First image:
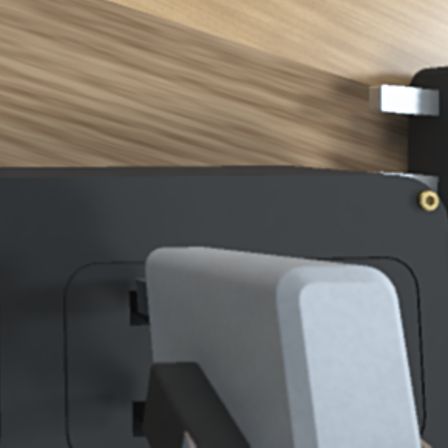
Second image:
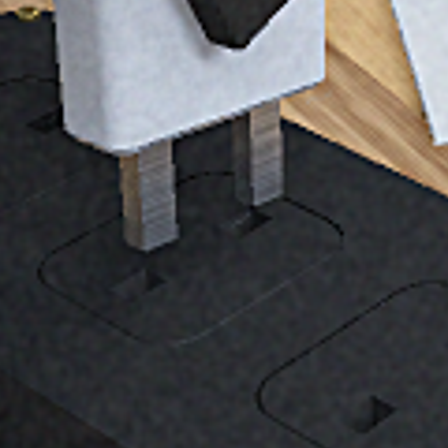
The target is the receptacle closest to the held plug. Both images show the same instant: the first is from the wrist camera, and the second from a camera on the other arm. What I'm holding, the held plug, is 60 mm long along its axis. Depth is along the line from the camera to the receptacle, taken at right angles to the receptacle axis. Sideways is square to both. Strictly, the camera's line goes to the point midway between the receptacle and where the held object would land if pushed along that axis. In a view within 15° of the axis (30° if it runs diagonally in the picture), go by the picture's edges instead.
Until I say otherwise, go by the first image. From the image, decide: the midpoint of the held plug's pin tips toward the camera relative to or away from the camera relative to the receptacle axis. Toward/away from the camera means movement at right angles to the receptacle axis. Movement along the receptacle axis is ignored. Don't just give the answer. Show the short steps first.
The first image: tip at (151, 353), receptacle at (142, 362)
The second image: tip at (207, 221), receptacle at (193, 253)
Let g be the gap along the axis, d the offset away from the first image's camera, and s the offset downward in the first image
s ≈ -2.7 mm
In the first image it looks 0.4 mm out along the axis: 0.52 g + 0.85 d + 0.01 s = 0.4
In the second image it looks 4.6 mm out along the axis: 0.83 g - 0.56 d - 0.03 s = 4.6
Solving: g = 4.1 mm, d = -2.0 mm
Answer: Toward
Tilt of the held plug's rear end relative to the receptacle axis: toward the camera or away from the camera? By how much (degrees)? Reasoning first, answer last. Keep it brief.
If it were straight, the held plug would be seen about 32° from end-on
It's seen about 23° from end-on
Its rear end leans 32 - 23 = 9° toward the camera, so its tip points away from the camera
Answer: 9° toward
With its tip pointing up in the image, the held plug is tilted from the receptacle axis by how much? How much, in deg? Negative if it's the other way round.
-3
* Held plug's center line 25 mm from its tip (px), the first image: (212, 386)
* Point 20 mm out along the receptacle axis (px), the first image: (197, 405)
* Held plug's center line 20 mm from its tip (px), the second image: (200, 95)
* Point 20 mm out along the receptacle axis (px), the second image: (181, 139)
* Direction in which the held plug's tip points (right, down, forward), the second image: [-0.04, 0.86, 0.50]
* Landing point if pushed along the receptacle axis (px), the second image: (209, 243)
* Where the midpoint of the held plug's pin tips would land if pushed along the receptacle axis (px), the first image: (141, 346)
